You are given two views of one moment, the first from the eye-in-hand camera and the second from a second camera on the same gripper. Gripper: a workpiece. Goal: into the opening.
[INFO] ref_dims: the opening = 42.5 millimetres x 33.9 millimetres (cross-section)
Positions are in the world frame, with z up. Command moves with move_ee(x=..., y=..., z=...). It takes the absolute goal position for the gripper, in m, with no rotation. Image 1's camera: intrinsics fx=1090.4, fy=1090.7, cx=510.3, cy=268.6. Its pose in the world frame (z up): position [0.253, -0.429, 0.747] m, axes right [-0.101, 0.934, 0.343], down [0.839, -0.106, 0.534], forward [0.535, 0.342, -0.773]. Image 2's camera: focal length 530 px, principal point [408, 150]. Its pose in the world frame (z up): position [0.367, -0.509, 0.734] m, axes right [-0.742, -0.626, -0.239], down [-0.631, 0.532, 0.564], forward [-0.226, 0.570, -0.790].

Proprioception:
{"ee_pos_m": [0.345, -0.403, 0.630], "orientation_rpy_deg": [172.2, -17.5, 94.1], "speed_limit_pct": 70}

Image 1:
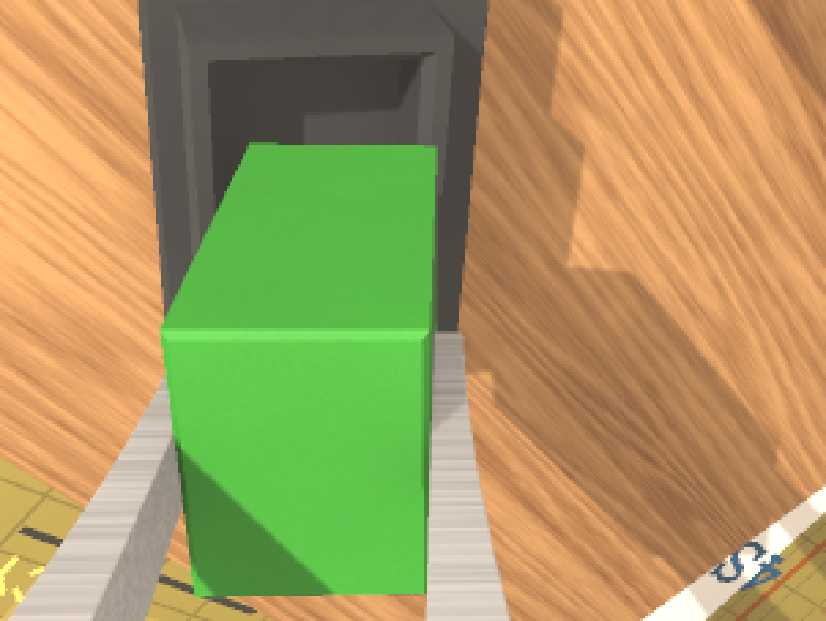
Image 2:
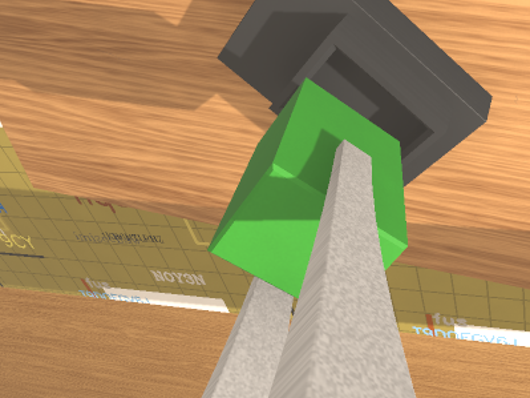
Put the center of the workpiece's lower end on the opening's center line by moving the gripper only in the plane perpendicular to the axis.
move_ee(x=0.342, y=-0.403, z=0.630)
